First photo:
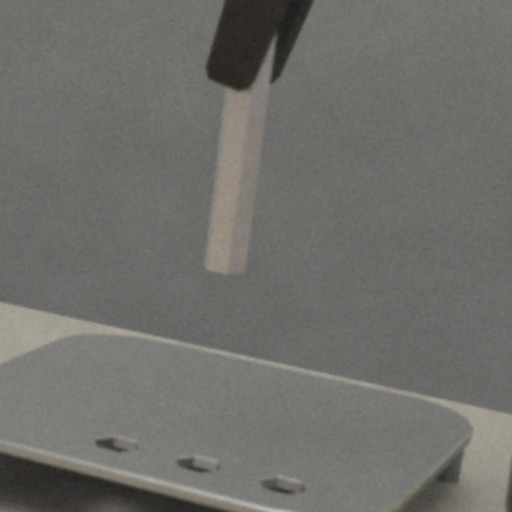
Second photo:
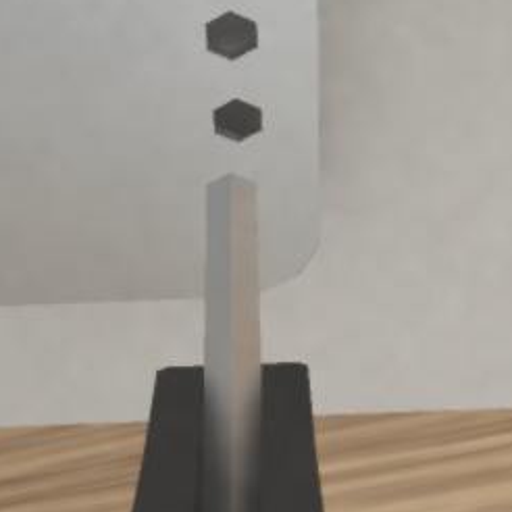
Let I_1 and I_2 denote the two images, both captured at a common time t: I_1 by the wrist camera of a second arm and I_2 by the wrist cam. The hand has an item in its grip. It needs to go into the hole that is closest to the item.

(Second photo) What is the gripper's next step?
It's lined up and straight, so push it straight in.
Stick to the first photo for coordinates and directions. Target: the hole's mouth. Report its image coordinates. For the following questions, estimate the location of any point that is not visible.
(198,463)
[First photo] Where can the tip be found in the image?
(224,269)
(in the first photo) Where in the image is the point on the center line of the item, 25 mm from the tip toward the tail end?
(243,119)
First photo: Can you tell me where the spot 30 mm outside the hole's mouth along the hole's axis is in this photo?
(220,296)
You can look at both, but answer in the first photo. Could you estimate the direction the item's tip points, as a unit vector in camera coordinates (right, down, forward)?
[-0.09, 0.94, 0.34]
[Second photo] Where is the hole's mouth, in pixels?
(231,36)
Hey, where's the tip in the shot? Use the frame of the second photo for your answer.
(232,194)
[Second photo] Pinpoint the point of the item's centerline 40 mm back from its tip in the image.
(233,439)
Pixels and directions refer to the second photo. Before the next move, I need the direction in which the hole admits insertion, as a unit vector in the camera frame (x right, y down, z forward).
[-0.02, -0.75, 0.66]
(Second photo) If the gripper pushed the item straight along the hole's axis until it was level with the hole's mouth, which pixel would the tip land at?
(232,35)
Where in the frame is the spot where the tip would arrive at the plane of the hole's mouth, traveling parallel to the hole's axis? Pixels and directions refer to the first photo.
(198,464)
